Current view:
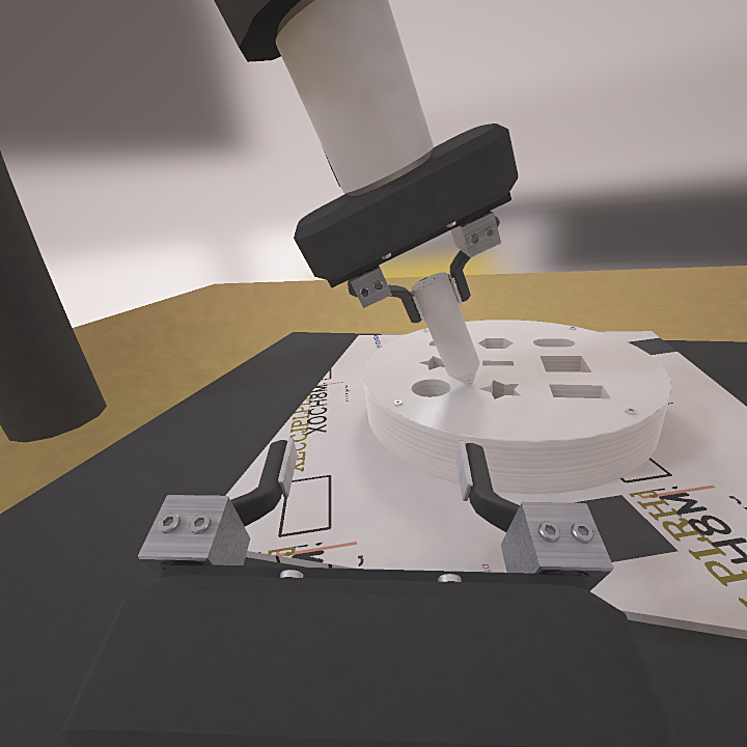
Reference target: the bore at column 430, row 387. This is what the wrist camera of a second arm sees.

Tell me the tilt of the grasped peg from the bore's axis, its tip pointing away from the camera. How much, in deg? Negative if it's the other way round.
6
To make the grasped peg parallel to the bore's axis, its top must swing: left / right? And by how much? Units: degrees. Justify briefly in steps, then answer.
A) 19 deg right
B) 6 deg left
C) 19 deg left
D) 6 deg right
Tip at (469, 383)
50 mm back along its center line: (443, 316)
If it were straight, that would be at (470, 308)
The difference has a component of 27.3 px left
At about 1.71 px/mm, that's 27.3 / 1.71 = 16.0 mm
Its top leans asin(16.0 / 50) = 19° that way, so its tip points right
=> A
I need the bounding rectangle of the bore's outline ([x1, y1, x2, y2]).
[411, 379, 450, 397]
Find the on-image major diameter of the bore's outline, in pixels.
39
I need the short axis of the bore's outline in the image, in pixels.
18
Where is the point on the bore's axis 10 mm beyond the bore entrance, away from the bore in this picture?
(430, 374)
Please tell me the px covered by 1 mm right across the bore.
1.5
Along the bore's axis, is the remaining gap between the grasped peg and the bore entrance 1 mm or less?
yes
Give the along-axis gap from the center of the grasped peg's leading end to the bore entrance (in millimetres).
0.9
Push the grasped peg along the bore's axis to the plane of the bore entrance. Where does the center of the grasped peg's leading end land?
(469, 384)
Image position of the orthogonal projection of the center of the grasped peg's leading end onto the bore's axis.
(430, 386)
